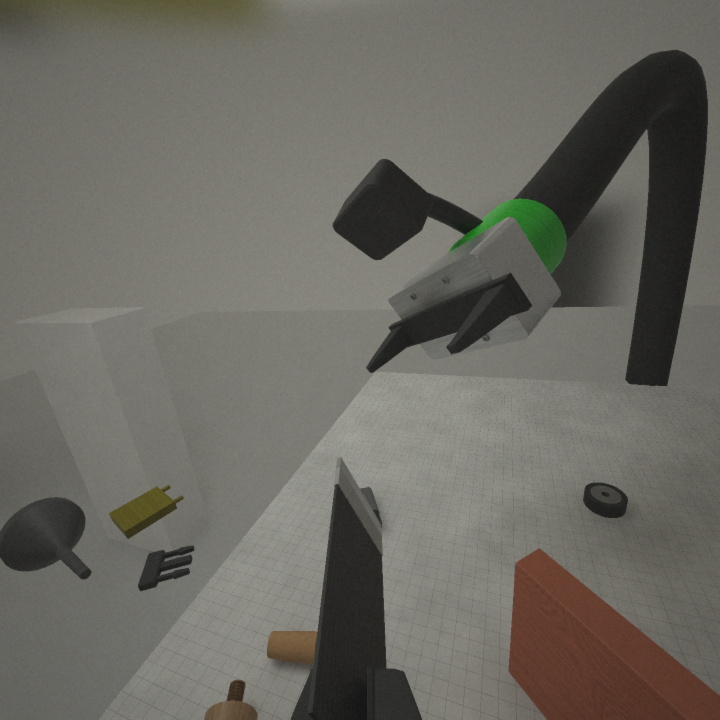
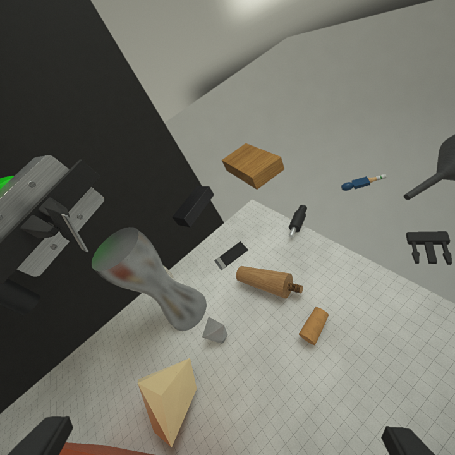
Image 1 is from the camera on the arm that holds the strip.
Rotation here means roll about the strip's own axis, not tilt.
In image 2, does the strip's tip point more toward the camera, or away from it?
toward
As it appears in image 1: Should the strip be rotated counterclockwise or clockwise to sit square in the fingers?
clockwise
